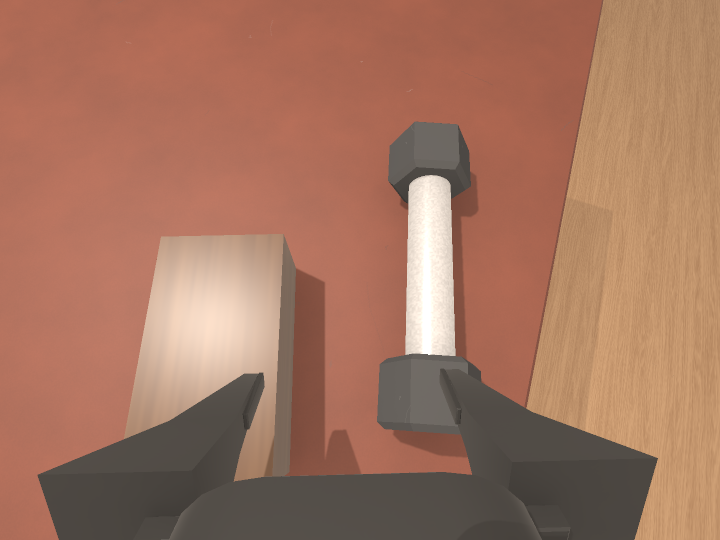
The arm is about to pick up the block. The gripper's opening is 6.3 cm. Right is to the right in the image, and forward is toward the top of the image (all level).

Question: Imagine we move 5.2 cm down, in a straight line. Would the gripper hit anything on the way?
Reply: Yes.

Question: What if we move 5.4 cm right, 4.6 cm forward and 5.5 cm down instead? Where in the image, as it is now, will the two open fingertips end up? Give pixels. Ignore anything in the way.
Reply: (394, 303) and (509, 301)
